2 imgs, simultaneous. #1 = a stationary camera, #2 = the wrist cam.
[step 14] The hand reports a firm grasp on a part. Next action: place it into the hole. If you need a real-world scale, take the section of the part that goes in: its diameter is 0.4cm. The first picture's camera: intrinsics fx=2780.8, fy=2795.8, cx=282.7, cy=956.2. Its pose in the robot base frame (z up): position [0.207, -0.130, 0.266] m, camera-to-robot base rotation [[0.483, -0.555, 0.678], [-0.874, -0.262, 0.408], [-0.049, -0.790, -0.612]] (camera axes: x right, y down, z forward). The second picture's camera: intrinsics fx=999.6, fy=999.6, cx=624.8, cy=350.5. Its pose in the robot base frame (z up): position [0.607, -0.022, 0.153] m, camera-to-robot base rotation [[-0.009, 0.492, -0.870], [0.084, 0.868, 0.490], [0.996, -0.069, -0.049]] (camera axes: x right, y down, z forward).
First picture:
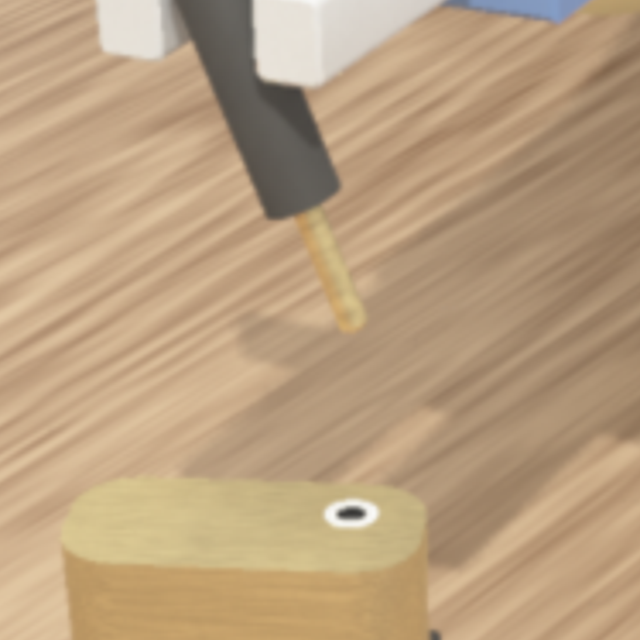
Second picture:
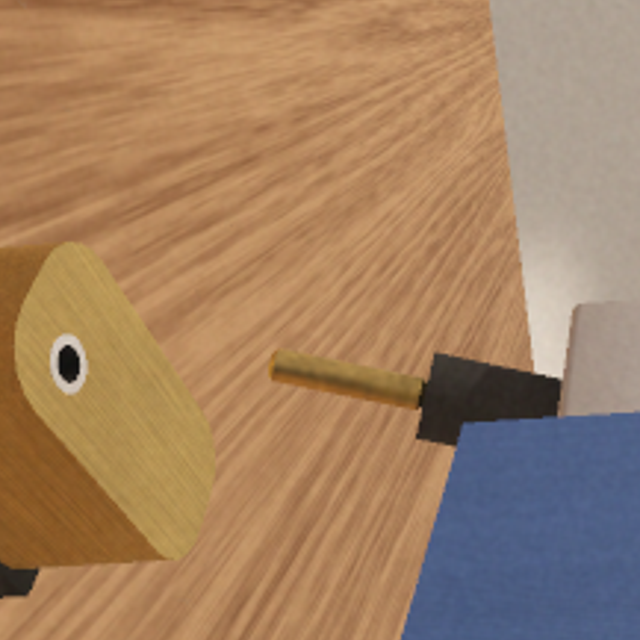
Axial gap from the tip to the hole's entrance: 0.026 m
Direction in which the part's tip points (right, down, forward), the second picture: [-0.96, -0.21, -0.18]
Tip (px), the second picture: (271, 363)
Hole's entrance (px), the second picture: (68, 364)
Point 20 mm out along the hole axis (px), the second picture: (230, 352)
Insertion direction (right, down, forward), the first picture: [0.05, 0.79, 0.61]
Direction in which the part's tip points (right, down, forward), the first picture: [0.39, 0.80, 0.47]
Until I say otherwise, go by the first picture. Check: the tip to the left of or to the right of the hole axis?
Right
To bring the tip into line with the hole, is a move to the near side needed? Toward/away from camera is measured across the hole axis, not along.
Yes
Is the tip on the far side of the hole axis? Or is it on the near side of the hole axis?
Far side
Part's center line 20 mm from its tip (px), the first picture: (297, 187)
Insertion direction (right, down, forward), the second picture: [-1.00, 0.07, 0.05]
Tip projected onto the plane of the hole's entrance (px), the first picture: (361, 503)
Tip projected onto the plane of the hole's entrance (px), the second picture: (55, 378)
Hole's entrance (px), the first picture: (351, 514)
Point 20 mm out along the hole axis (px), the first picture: (346, 379)
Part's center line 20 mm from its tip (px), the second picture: (441, 398)
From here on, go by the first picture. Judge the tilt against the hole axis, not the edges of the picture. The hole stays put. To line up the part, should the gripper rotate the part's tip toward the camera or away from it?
Rotate the tip 7° away from the camera.
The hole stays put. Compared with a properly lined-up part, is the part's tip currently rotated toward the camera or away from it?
The tip is rotated 7° toward the camera.
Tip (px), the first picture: (355, 327)
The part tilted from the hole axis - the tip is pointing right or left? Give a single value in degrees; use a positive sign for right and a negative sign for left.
20
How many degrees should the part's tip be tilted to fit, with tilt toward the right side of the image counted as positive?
-20°
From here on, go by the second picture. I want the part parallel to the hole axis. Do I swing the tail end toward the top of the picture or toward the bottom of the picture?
Up
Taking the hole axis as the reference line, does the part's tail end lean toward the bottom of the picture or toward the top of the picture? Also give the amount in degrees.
16° down
